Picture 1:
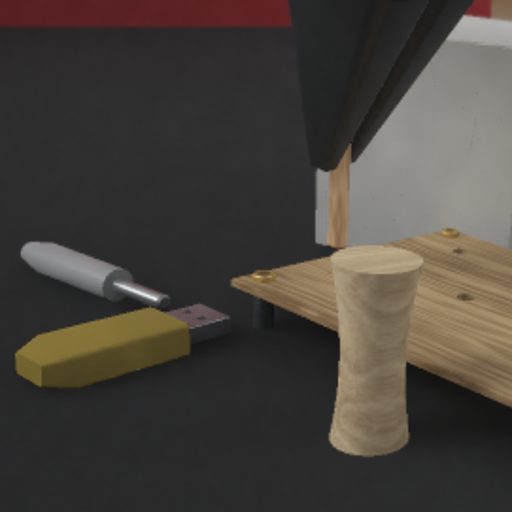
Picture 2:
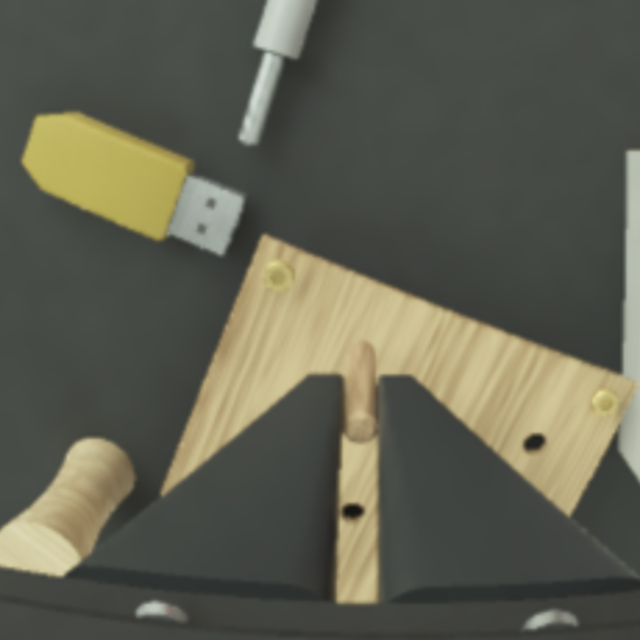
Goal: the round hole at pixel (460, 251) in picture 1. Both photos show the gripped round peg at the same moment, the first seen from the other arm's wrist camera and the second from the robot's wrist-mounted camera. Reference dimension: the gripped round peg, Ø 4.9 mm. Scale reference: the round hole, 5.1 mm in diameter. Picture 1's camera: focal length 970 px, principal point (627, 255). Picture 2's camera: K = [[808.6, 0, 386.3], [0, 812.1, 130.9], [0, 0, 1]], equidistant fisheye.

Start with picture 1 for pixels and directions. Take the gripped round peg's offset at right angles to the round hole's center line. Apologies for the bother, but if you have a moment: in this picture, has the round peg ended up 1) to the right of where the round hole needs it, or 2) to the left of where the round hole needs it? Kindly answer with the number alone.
2

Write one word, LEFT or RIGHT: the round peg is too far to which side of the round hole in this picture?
LEFT

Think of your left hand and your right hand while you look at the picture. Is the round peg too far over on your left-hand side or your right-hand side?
It's too far over on the left-hand side.

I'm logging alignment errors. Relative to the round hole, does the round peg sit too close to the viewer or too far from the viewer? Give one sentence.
It sits too close to the viewer.
